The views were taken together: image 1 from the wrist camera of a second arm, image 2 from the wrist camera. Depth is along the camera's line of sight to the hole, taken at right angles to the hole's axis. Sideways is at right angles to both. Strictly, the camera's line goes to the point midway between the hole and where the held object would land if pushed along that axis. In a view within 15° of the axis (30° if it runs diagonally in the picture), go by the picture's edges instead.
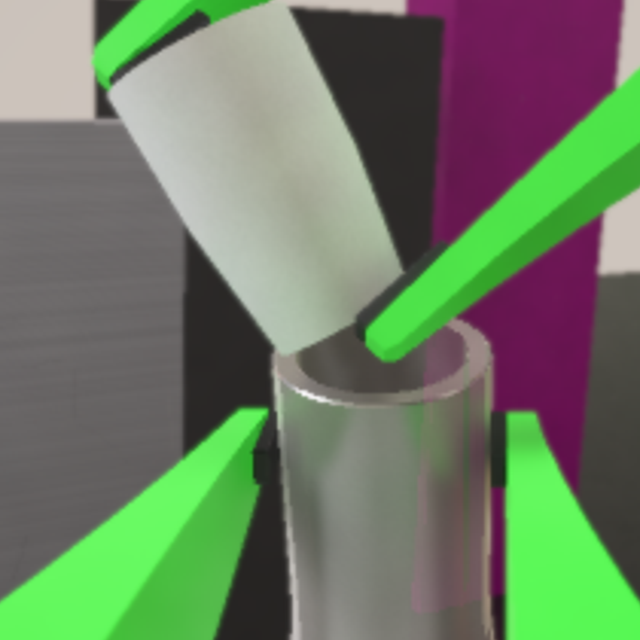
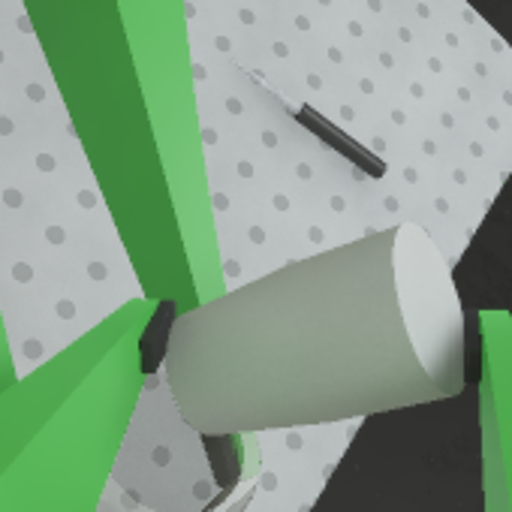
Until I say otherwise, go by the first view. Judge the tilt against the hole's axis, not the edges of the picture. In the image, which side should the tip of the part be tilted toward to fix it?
Left
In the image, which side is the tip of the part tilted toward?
Right
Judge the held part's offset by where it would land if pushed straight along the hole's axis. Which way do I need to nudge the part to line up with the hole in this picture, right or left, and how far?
Right, 5 mm
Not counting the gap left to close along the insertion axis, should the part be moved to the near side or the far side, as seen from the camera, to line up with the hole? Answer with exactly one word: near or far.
far
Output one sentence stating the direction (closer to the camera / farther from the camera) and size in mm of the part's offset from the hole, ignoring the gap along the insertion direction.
The part is 6 mm closer to the camera.
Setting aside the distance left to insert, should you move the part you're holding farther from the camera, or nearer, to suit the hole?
Farther
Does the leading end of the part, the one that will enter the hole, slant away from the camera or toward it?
toward
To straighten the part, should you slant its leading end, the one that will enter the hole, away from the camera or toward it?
away
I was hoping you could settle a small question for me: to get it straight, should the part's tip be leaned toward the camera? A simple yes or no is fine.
No
